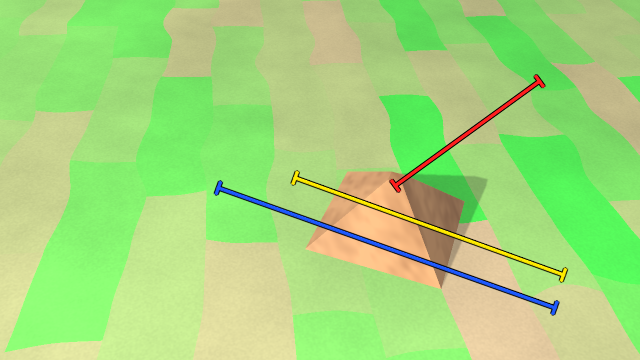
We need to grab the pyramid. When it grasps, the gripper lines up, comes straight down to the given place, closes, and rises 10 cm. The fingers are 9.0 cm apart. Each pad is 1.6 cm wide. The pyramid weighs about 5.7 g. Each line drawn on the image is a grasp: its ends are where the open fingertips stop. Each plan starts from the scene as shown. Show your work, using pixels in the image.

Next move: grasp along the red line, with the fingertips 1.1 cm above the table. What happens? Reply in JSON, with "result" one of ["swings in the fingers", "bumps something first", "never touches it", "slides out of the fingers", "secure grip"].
Open fingertips: (395, 185) and (539, 81)
Way in: a finger hits the pyramid at (387, 180).
Answer: {"result": "bumps something first"}

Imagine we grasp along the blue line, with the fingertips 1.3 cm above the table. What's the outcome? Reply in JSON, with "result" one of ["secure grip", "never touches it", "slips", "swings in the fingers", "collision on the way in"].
Open fingertips: (218, 187) and (554, 307)
Way in: clear.
Between the pads: nothing. They close 0.8 cm short of it.
Answer: {"result": "never touches it"}
